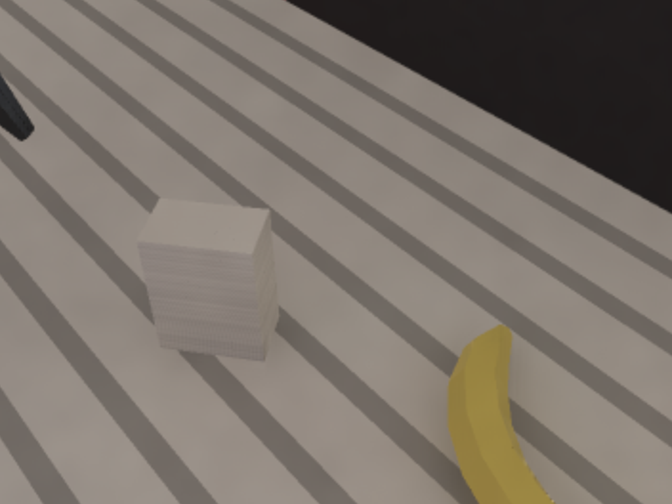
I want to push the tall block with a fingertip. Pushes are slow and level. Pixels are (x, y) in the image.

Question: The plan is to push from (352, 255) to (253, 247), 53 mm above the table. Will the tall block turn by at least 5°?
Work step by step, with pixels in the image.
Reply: In the image, it goes mostly left.
The center of mass is at (212, 281). Projected to the push's height, it's at (209, 261).
The push's line passes above the center of mass.
Pushing left, above the center of mass, turns it counterclockwise.
Answer: Yes.
